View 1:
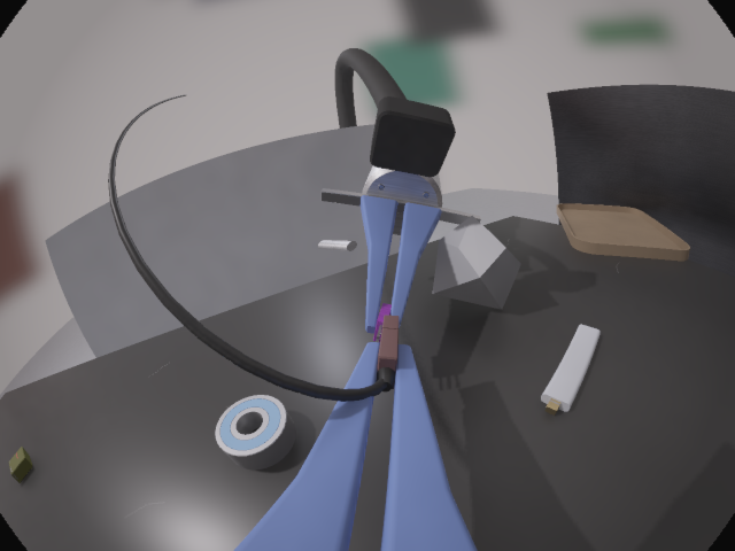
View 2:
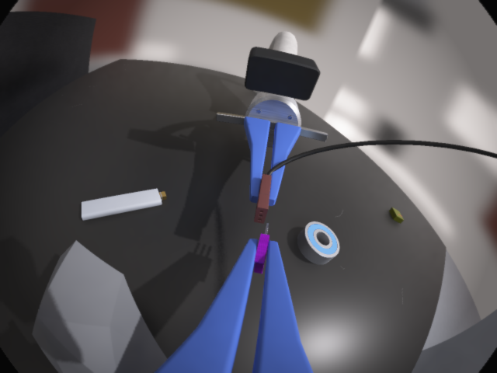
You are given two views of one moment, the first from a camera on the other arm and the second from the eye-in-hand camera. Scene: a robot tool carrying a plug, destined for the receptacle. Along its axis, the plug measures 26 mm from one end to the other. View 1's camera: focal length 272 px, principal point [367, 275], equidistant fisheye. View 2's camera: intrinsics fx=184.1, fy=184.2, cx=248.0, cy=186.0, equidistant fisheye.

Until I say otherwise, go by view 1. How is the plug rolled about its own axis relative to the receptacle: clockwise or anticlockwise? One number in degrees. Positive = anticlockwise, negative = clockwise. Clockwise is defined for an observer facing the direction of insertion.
7

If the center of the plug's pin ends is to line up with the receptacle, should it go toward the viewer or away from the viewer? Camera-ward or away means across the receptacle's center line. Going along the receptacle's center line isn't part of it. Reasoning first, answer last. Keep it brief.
View 1: tip at [376, 344], receptacle at [390, 329]
View 2: tip at [267, 227], receptacle at [260, 215]
Let g be the gap along the axis, d the offset away from view 1's camera, and s the offset to the right in view 1
s ≈ -4.9 mm
In view 1 it looks -6.7 mm out along the axis: 0.49 g - 0.87 d - 0.04 s = -6.7
In view 2 it looks 6.1 mm out along the axis: 0.78 g + 0.63 d - 0.01 s = 6.1
Solving: g = 0.9 mm, d = 8.5 mm
Answer: Toward

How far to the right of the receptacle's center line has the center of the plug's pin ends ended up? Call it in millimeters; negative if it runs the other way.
-4.9

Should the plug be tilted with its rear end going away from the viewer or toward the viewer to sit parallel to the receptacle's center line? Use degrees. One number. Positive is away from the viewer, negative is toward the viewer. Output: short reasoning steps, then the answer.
Tip at [376, 344]
20 mm back along its center line: [383, 320]
If it were straight, that would be at [379, 322]
The difference has a component of 2.6 px toward the viewer
At about 1.84 px/mm, that's 2.6 / 1.84 = 1.4 mm
Its rear end leans asin(1.4 / 20) = 4° that way, so its tip points away from the viewer
Answer: 4

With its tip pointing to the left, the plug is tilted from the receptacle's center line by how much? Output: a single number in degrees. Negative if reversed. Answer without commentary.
5

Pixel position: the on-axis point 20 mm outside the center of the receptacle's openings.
[392, 308]

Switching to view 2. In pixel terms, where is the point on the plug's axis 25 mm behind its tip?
[258, 265]

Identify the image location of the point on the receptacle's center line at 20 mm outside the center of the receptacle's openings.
[255, 248]

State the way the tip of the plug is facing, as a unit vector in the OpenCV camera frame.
[0.23, -0.59, 0.77]

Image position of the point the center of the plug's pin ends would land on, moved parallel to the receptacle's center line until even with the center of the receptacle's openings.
[267, 226]

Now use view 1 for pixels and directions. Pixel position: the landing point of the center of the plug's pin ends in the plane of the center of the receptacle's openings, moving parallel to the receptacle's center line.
[375, 345]
